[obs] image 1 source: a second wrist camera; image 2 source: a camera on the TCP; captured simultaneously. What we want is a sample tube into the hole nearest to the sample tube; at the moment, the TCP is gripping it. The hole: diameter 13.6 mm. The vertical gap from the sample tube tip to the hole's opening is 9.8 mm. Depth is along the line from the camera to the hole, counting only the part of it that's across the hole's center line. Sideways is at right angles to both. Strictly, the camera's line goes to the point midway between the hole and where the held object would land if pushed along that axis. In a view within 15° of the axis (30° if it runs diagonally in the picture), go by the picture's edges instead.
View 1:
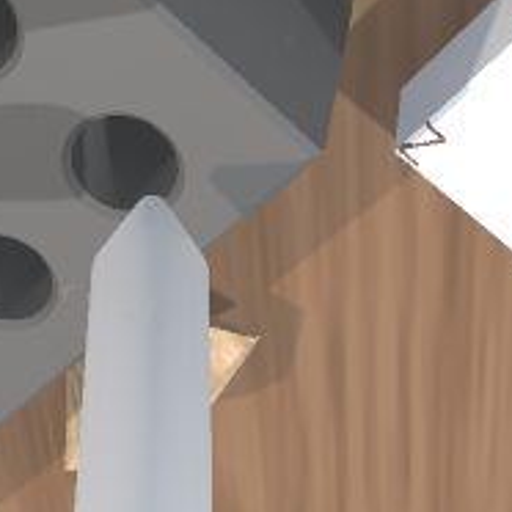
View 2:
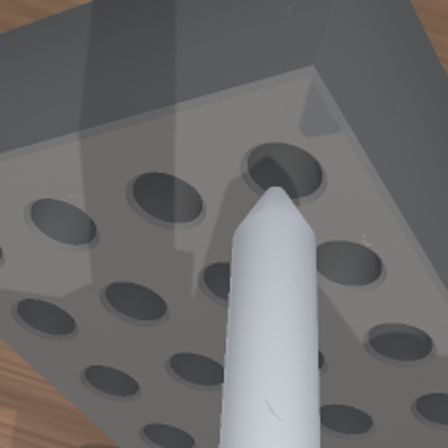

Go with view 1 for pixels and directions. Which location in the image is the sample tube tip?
[152, 205]
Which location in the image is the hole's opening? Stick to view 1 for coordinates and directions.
[122, 168]
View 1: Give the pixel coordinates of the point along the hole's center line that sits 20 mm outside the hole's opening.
[85, 256]
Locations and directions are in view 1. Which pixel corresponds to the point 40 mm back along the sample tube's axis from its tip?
[144, 475]
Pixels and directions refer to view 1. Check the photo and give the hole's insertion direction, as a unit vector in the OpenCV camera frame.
[0.14, -0.57, 0.81]
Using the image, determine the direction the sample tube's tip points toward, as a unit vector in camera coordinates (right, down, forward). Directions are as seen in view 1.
[-0.03, -0.70, 0.71]
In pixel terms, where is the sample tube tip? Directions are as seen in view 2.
[275, 193]
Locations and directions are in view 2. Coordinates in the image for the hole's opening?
[283, 175]
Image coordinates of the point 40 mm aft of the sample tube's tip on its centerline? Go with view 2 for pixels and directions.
[271, 386]
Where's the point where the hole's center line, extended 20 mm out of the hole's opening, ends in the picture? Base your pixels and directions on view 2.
[256, 261]
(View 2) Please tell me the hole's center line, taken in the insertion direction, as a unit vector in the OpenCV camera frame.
[0.18, -0.75, 0.63]
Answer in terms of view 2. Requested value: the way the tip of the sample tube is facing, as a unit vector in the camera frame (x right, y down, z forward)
[-0.03, -0.70, 0.71]
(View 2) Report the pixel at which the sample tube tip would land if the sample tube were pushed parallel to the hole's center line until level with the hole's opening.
[288, 152]
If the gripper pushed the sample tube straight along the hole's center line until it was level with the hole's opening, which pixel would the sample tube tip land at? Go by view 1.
[167, 164]
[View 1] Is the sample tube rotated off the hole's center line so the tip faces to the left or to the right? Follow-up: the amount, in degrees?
left, 12°
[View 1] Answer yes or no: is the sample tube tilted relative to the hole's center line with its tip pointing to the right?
no
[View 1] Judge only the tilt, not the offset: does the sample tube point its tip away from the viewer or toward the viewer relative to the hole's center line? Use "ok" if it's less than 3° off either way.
toward
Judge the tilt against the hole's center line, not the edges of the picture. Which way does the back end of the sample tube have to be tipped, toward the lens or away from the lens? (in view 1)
Toward the lens
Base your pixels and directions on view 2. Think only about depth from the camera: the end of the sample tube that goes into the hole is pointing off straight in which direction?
Away from the camera
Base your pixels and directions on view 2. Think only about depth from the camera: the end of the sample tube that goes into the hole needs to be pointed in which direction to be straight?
Toward the camera
